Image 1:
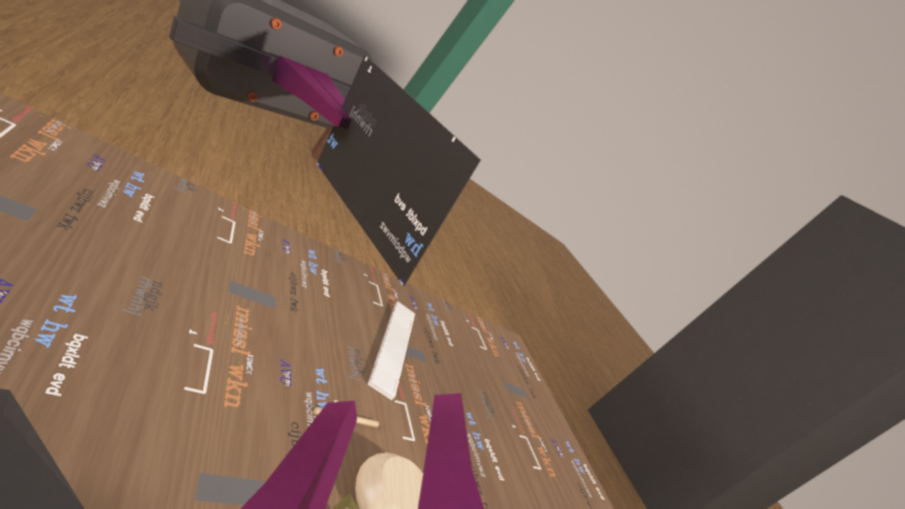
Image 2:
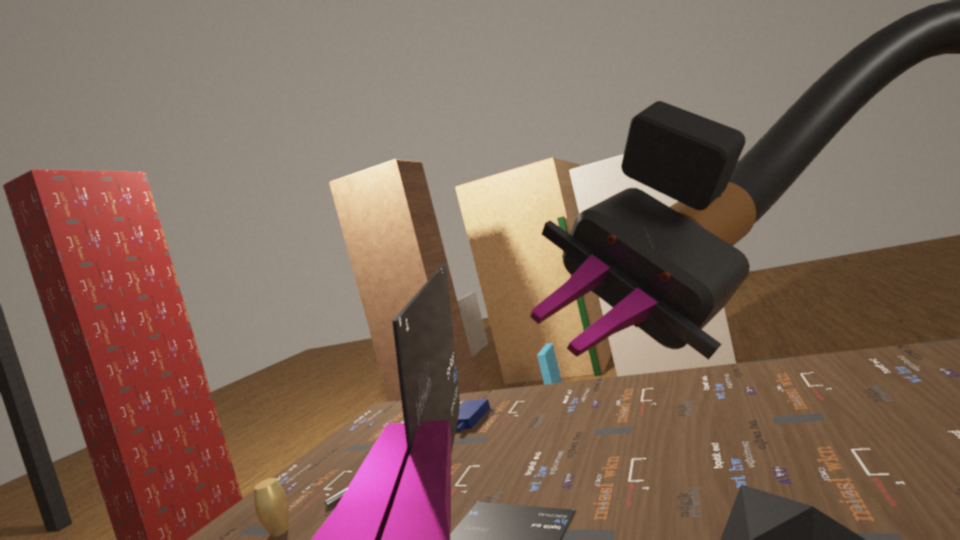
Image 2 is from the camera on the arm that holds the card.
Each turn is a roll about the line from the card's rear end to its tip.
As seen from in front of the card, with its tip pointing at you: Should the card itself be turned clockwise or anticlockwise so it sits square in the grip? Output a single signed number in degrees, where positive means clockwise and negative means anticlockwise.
0.0
